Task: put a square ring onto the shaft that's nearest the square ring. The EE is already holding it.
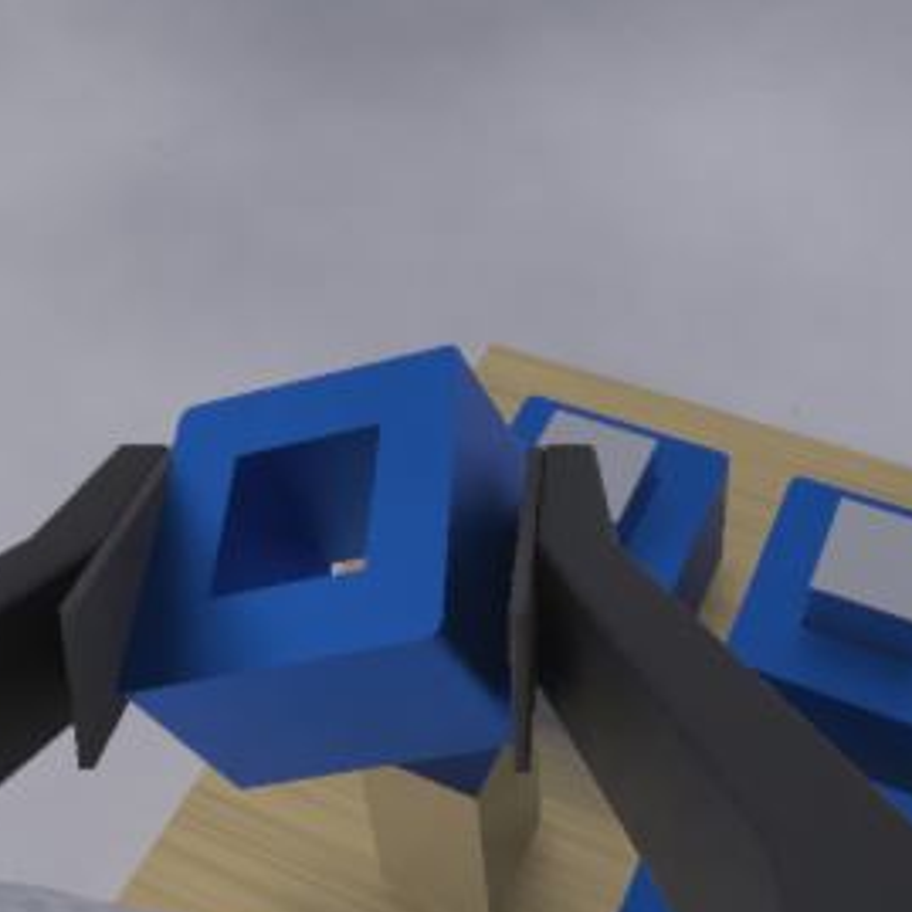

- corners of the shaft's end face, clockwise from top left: (419, 642), (533, 686), (476, 800), (355, 750)
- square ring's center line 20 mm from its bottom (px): (297, 510)
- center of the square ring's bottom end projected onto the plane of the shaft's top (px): (409, 727)
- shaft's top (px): (446, 717)

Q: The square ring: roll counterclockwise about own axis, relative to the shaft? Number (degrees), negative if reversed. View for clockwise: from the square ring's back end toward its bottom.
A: 22

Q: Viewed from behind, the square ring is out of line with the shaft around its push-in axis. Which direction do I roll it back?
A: Clockwise
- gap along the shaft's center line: 19.2 mm
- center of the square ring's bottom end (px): (392, 618)

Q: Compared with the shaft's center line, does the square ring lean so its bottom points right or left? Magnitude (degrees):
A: right, 20°
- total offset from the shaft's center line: 4.0 mm
